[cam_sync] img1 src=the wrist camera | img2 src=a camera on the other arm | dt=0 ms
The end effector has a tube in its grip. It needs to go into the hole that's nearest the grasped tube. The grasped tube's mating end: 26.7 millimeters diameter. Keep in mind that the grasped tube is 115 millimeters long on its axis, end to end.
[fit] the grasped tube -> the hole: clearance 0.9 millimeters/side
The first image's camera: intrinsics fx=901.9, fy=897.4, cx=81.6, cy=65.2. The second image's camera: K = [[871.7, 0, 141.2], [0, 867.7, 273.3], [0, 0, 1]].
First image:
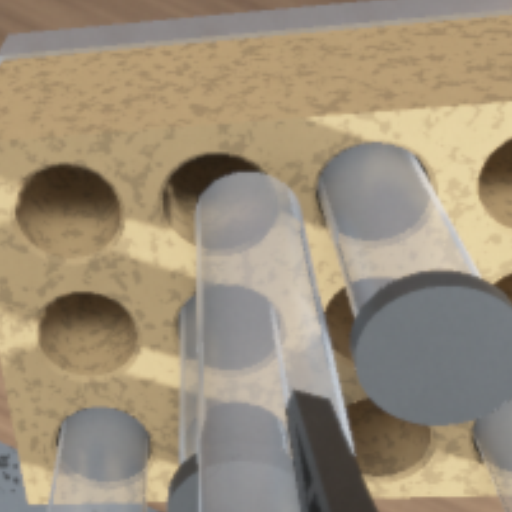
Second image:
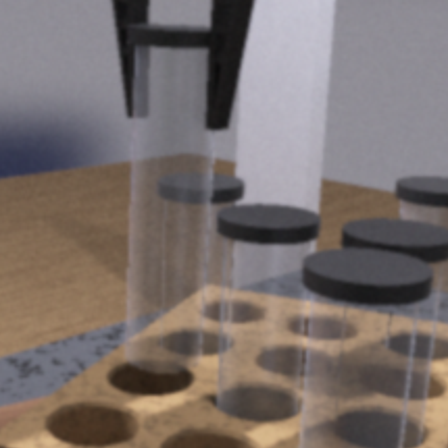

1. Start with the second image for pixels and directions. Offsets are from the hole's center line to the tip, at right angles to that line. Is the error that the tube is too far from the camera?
Yes
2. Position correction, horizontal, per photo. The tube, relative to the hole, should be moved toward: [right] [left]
Left
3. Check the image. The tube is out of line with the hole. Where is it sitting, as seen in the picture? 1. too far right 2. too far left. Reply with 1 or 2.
1
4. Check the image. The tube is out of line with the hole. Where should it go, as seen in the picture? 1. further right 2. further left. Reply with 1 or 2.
2
